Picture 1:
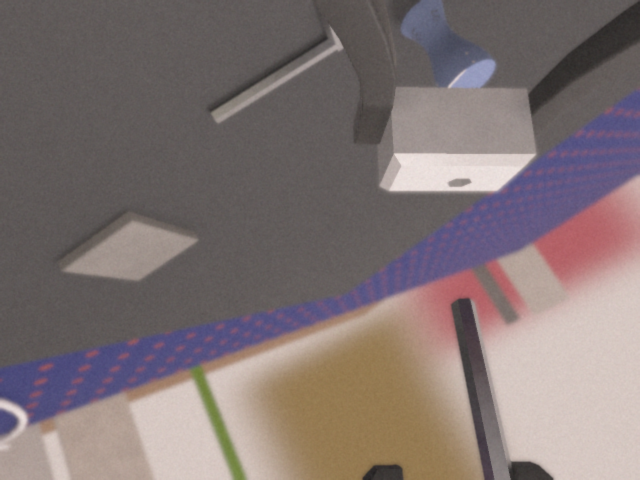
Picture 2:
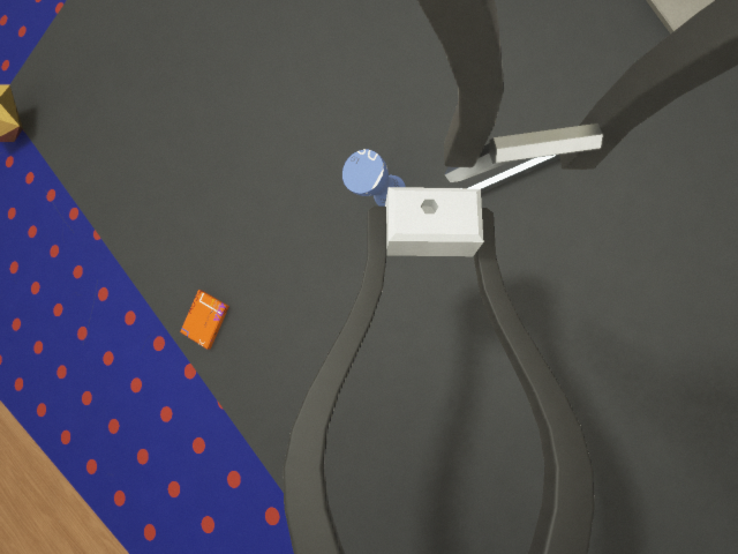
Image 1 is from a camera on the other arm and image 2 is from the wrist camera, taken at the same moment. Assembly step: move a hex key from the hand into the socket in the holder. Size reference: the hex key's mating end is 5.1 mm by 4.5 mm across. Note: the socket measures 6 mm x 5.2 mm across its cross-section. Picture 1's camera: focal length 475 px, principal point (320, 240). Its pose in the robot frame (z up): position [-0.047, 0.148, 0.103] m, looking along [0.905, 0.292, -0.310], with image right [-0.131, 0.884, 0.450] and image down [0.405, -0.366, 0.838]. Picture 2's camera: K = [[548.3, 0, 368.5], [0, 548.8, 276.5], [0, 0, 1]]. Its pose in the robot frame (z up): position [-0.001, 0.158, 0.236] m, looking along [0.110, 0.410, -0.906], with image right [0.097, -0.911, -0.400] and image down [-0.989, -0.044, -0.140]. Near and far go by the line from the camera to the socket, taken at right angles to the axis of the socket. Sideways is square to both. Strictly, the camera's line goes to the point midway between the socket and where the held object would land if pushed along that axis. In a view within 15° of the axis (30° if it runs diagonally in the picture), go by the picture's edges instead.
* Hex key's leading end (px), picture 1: (462, 302)
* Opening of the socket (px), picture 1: (459, 182)
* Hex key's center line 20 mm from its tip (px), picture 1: (482, 396)
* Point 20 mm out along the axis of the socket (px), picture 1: (467, 267)
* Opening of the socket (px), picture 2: (429, 206)
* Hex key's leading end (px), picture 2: (453, 173)
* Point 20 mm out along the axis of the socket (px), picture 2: (439, 179)
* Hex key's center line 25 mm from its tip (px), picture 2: (476, 163)
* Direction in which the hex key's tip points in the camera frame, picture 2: [-0.05, -0.09, 0.99]
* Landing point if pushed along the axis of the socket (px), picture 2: (437, 211)
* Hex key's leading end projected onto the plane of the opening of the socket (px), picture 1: (450, 179)
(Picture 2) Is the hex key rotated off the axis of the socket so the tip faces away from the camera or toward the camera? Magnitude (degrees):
19 degrees away
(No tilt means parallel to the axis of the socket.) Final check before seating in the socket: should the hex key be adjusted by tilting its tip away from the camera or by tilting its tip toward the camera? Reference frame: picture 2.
It should be adjusted by tilting its tip 19° toward the camera.
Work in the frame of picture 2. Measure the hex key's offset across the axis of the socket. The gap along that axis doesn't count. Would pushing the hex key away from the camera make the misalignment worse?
No
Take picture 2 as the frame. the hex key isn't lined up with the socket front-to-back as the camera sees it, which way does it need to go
back, away from the camera
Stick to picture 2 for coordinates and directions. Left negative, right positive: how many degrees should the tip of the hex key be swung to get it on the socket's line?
8°
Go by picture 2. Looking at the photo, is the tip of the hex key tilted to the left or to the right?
To the left.
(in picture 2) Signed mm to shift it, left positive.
3.1 mm
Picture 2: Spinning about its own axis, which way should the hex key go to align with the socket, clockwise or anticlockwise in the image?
It should go clockwise.
